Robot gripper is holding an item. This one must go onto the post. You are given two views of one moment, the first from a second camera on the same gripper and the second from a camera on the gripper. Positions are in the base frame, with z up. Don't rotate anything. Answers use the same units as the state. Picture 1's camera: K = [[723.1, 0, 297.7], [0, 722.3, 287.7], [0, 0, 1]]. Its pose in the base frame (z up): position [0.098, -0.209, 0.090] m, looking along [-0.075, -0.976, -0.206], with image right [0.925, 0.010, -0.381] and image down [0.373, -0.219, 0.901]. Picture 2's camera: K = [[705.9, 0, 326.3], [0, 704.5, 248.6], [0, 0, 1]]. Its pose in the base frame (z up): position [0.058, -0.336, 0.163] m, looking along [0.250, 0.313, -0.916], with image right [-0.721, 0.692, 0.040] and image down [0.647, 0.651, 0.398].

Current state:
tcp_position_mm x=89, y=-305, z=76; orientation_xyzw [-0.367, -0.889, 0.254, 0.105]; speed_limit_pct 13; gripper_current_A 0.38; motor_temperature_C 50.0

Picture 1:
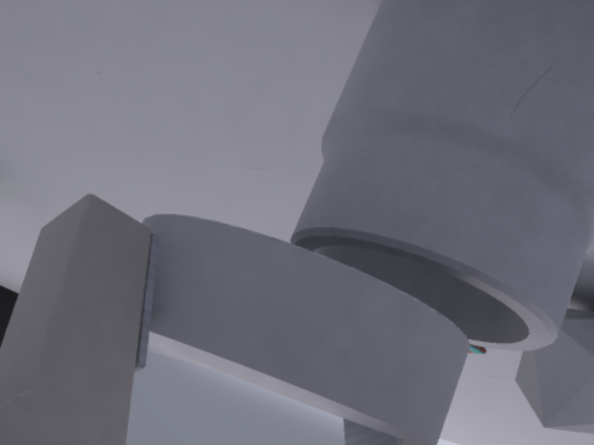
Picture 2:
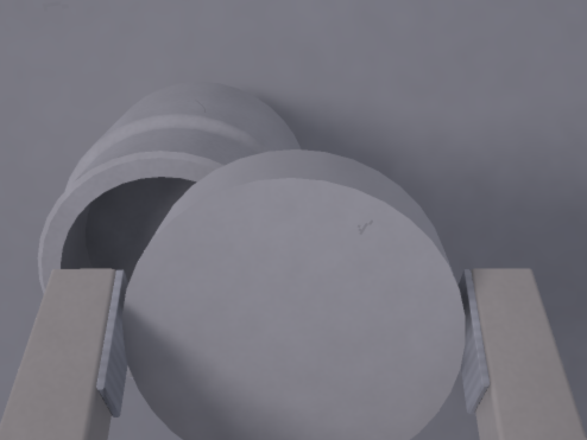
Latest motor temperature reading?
50.0 C
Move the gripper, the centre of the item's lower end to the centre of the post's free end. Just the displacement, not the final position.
x=15, y=-13, z=-8
